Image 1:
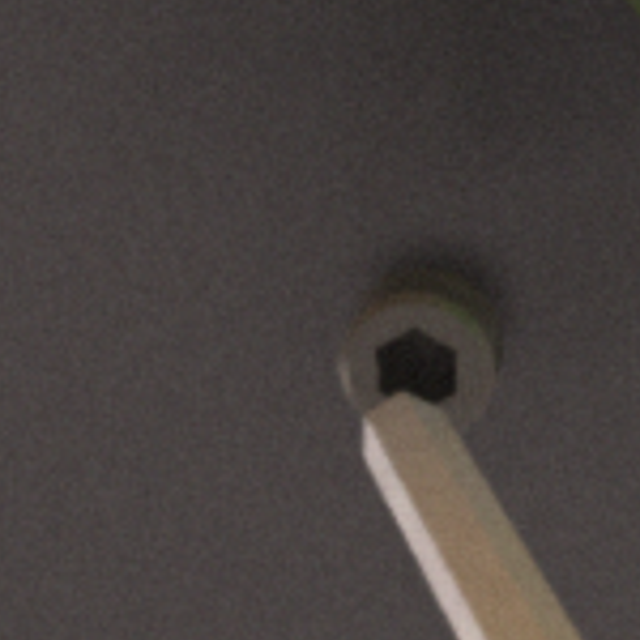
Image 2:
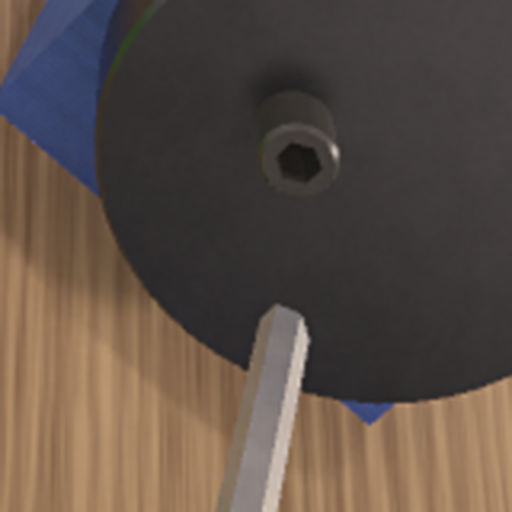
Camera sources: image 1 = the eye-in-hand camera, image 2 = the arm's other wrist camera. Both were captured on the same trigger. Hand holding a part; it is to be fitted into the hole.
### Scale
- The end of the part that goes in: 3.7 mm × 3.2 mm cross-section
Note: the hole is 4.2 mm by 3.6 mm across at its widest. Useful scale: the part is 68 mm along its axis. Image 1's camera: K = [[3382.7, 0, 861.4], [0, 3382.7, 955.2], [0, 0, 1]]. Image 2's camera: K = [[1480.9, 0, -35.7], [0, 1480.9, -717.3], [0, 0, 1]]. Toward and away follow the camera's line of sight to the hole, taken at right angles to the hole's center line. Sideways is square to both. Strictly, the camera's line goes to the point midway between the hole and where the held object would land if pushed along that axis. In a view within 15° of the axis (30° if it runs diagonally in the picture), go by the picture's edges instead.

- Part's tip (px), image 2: (284, 327)
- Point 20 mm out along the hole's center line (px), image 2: (323, 359)
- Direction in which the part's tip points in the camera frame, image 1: [-0.29, -0.44, 0.85]
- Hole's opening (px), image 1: (416, 371)
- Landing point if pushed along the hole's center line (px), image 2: (269, 172)
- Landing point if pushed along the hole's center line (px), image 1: (441, 319)
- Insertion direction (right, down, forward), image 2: [0.13, -0.15, 0.98]
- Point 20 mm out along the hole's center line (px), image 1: (365, 520)
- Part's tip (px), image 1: (403, 433)

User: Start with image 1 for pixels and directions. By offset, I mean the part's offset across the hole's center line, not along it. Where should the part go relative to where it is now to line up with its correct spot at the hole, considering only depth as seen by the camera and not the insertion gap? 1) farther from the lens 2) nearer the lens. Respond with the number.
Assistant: 1

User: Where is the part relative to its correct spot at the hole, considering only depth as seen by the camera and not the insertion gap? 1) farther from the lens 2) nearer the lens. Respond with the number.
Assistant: 2
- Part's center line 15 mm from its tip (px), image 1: (472, 557)
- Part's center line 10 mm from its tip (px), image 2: (266, 416)
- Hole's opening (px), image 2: (298, 163)

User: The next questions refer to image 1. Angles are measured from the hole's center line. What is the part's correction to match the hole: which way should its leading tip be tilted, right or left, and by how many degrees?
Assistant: Right, 15 degrees
